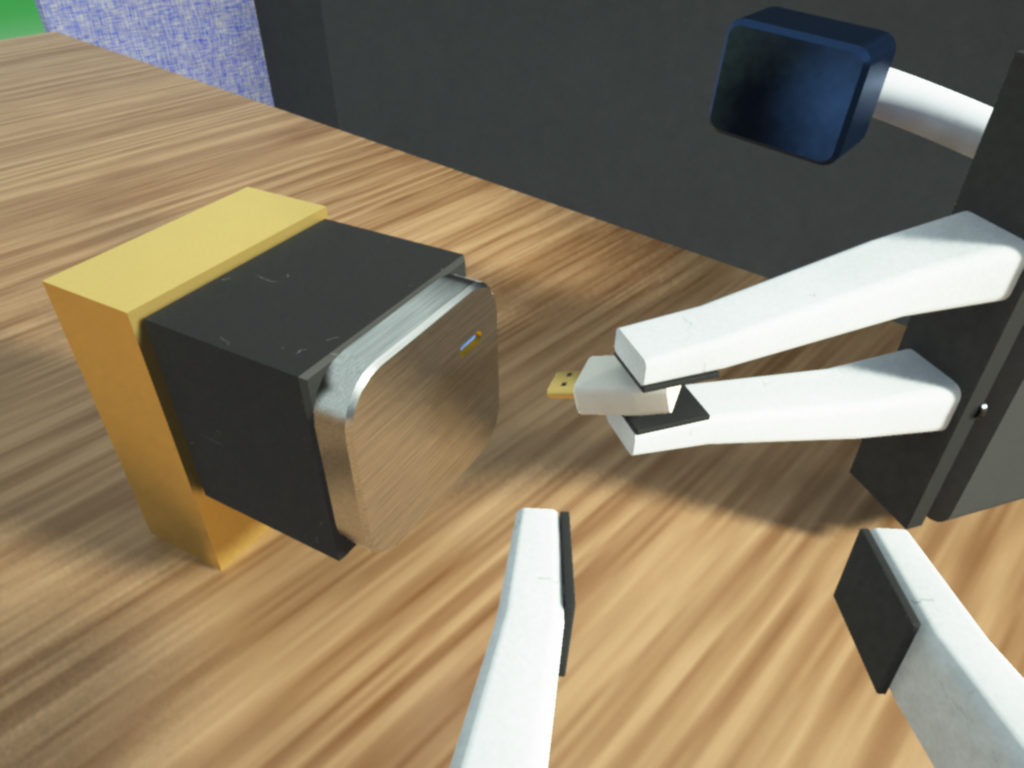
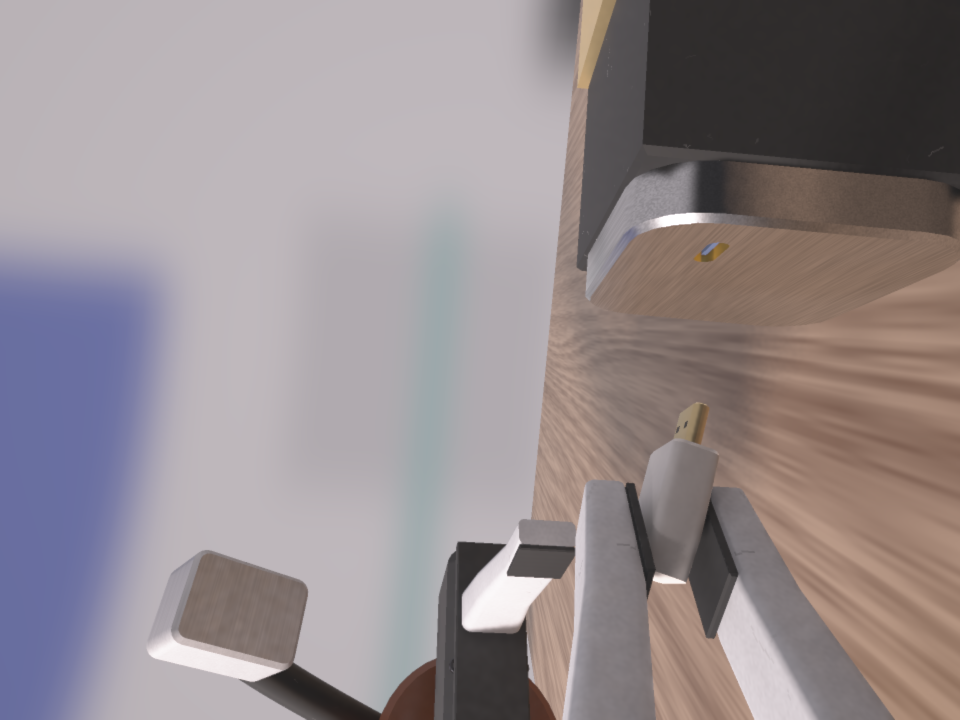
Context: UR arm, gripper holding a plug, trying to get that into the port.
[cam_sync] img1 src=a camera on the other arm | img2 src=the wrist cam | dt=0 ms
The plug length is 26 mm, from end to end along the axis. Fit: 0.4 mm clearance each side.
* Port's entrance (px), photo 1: (470, 343)
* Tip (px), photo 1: (553, 384)
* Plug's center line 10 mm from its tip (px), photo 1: (598, 384)
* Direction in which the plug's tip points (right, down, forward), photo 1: [-0.90, 0.00, 0.43]
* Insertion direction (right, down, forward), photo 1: [-0.87, -0.29, 0.41]
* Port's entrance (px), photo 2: (710, 252)
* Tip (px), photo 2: (694, 409)
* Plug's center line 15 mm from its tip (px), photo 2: (671, 503)
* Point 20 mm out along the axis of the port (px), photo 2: (706, 382)
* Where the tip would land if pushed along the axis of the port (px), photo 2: (699, 262)
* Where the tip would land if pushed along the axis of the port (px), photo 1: (459, 354)

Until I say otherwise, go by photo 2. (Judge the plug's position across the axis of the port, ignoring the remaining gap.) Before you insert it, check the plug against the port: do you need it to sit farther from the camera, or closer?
Closer

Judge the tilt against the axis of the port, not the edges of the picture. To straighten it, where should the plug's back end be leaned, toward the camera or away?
It should be leaned away from the camera.

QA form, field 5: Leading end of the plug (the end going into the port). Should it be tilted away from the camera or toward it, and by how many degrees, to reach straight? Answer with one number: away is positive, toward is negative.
-13°

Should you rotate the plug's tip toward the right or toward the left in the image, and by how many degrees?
Toward the left, 11°
